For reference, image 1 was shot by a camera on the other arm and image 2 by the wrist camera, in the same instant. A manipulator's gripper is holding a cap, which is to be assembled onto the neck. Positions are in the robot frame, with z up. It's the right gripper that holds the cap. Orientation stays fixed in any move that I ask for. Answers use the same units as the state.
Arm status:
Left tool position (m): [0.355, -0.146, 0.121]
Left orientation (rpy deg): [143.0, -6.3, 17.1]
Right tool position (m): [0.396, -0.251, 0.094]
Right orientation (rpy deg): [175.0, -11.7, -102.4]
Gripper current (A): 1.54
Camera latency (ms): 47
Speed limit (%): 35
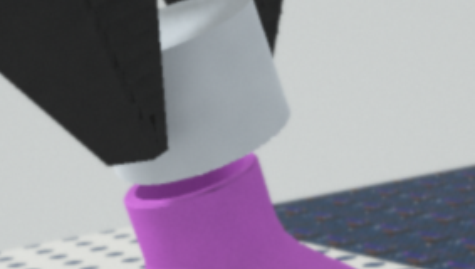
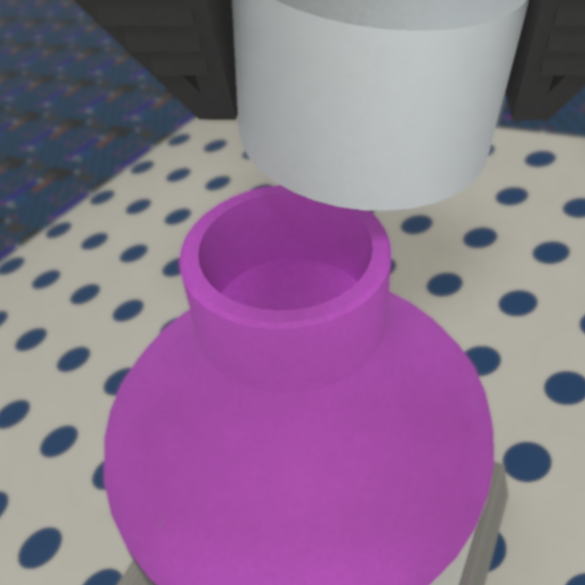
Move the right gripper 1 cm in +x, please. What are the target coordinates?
[0.406, -0.251, 0.094]
